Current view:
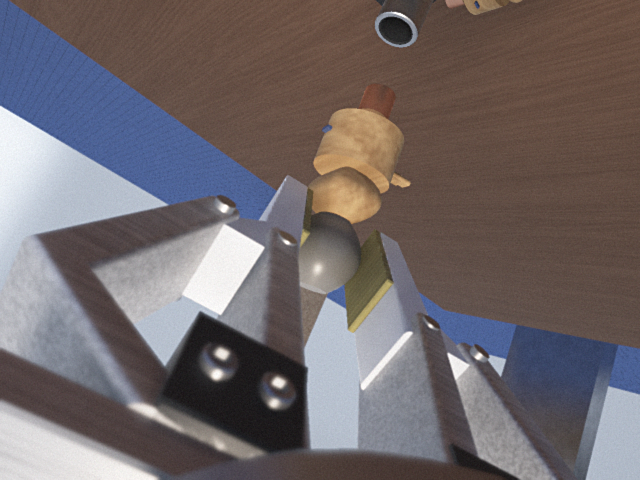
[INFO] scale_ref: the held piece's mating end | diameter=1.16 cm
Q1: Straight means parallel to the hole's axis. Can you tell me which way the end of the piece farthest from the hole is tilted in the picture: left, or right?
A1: Right
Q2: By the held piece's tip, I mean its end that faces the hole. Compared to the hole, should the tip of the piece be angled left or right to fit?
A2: Right.
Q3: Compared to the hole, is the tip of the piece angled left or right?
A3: Left.
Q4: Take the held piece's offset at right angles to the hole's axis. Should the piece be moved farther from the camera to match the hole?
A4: No
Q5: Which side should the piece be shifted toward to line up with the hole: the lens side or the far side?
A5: the lens side
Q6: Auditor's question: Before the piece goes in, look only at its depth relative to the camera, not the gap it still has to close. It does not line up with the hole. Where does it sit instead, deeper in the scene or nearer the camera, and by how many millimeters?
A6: Deeper in the scene, 6 mm
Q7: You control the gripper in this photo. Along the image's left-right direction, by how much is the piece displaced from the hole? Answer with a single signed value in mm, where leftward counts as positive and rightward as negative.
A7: -5 mm
